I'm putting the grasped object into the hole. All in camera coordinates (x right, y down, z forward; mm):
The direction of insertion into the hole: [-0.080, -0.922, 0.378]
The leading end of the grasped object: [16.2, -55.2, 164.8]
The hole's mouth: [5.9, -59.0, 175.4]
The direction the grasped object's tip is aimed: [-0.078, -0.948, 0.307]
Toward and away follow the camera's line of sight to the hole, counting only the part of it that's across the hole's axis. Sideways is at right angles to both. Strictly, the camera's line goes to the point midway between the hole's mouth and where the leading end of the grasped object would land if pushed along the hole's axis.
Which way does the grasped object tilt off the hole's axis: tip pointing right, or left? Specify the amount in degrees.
Right, 1°

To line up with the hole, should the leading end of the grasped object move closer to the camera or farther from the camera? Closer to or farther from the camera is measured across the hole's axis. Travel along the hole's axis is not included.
Farther

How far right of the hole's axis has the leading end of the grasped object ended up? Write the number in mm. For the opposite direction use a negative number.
10.8

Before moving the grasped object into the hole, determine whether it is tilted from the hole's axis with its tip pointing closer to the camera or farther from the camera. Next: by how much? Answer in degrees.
Closer, 4°
